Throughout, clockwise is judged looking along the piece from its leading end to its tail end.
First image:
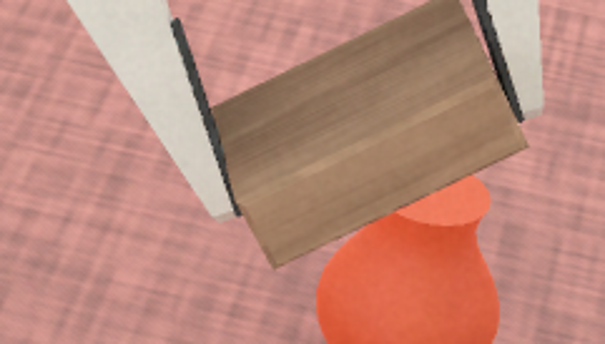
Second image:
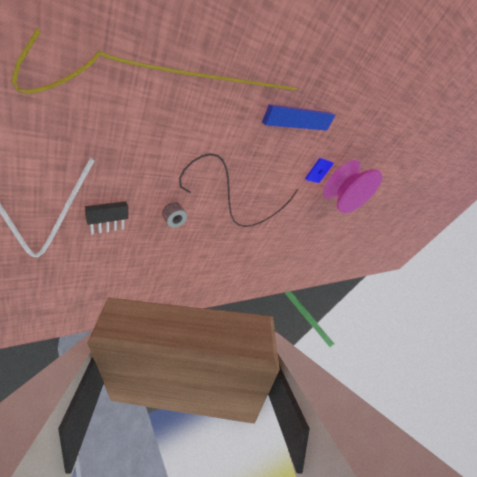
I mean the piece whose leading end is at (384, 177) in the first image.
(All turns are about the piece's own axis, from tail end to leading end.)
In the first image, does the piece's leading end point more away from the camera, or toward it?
Toward
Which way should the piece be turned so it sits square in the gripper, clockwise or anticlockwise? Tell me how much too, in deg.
Clockwise, 8.1°
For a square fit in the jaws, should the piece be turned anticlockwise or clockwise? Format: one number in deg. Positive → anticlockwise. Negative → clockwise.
-8.1
